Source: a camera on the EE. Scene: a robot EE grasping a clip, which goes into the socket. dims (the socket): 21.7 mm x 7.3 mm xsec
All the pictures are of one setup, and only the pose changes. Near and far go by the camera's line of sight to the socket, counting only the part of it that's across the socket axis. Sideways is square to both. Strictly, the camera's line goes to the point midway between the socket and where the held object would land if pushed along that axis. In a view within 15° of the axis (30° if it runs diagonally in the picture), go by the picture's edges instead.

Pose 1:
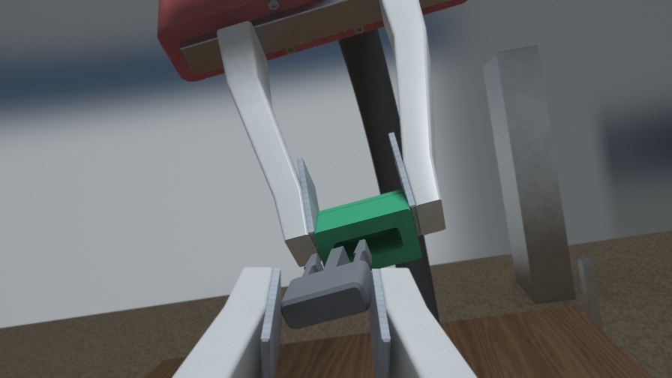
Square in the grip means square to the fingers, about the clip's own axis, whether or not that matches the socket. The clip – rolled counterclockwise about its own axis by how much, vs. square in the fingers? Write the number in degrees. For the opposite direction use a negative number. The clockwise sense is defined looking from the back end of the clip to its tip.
+23
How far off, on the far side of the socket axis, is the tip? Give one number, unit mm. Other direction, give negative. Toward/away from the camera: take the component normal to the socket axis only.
+1.8
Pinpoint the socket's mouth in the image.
[368, 245]
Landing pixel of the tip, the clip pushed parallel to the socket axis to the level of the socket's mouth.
[341, 252]

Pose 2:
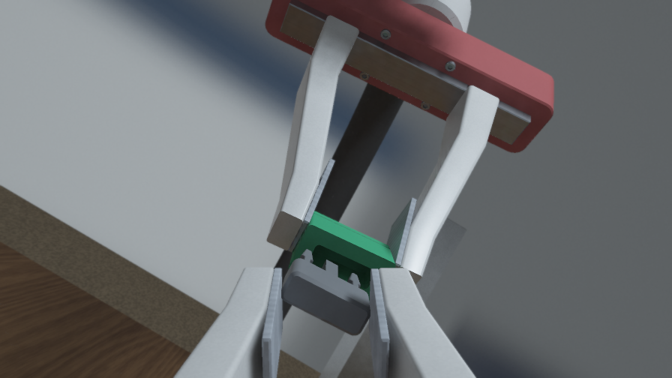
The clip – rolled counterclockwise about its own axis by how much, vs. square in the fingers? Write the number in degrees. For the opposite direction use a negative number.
-28
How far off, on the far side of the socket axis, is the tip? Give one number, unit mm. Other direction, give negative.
-0.5
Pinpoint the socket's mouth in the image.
[342, 267]
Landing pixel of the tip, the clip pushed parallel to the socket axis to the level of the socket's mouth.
[327, 265]

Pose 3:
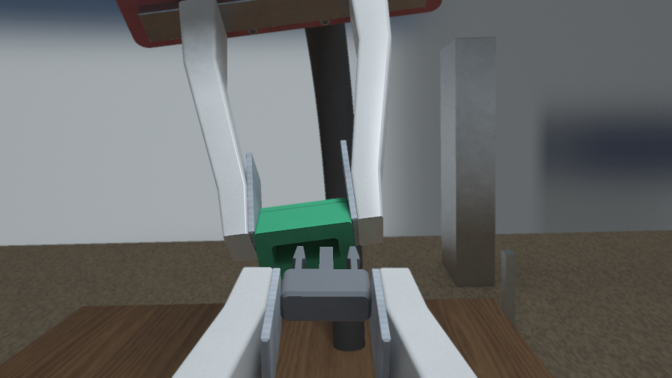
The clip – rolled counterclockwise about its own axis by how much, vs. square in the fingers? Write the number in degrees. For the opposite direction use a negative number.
0
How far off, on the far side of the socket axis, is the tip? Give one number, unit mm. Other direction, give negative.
-0.8
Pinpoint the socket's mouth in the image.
[306, 252]
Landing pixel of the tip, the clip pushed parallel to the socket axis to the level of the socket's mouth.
[326, 249]

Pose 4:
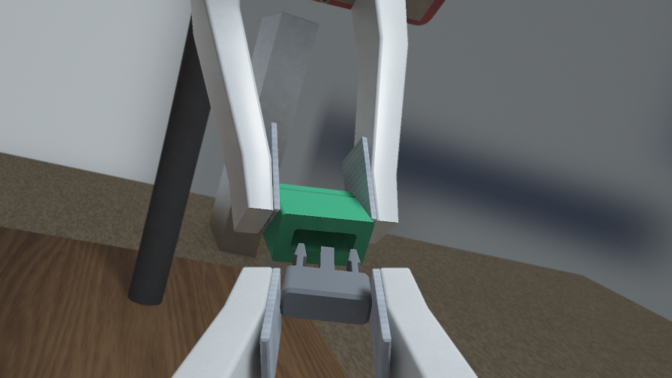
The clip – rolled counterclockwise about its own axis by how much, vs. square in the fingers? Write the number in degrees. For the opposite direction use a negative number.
-7
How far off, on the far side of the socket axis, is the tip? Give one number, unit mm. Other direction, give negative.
+1.7
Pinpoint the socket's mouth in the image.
[324, 241]
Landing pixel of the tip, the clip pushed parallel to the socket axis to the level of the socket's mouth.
[322, 247]

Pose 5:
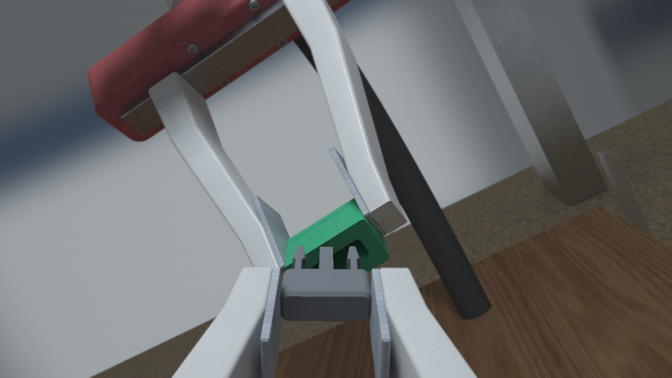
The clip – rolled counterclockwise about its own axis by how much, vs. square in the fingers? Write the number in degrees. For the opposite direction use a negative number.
0
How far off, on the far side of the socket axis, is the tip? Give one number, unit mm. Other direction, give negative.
-6.9
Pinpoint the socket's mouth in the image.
[337, 263]
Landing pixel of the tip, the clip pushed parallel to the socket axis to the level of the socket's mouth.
[325, 245]

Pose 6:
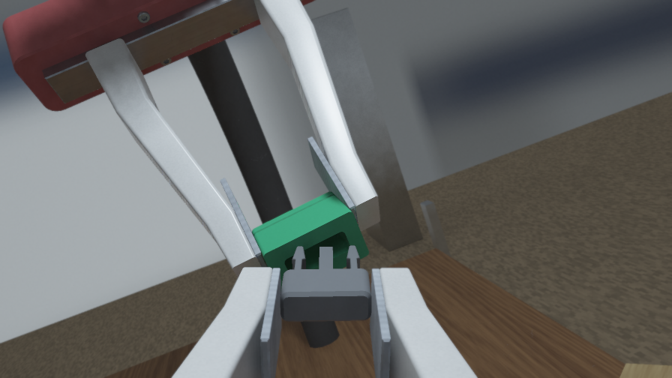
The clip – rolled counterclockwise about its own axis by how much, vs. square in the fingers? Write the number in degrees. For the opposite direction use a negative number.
+1
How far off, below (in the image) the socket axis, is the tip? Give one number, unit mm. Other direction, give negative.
-1.0
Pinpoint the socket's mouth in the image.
[317, 254]
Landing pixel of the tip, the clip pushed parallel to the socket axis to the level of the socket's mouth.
[323, 251]

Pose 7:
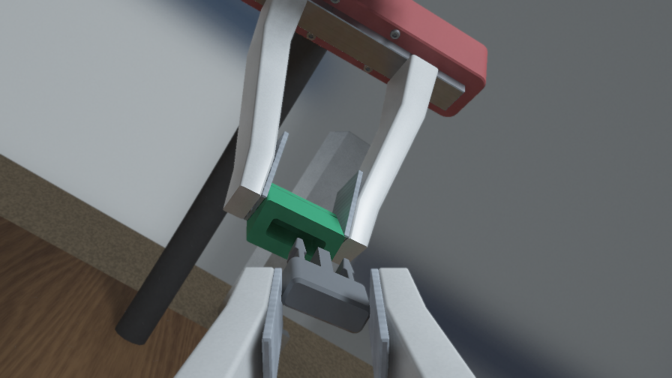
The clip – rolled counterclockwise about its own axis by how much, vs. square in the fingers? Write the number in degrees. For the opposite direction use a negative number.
-27
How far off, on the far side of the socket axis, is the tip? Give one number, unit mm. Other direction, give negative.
-2.3
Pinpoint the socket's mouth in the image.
[296, 238]
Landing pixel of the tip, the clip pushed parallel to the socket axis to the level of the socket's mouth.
[311, 228]

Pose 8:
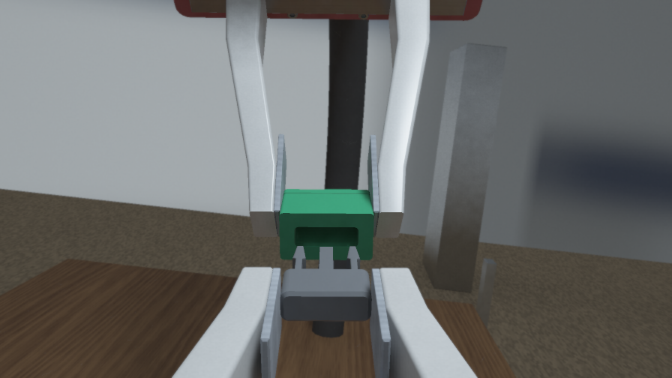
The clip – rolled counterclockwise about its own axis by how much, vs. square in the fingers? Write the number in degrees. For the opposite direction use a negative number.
0
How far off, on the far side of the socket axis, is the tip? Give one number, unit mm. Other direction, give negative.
0.0
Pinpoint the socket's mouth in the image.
[326, 237]
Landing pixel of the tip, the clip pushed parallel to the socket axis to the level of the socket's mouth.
[326, 237]
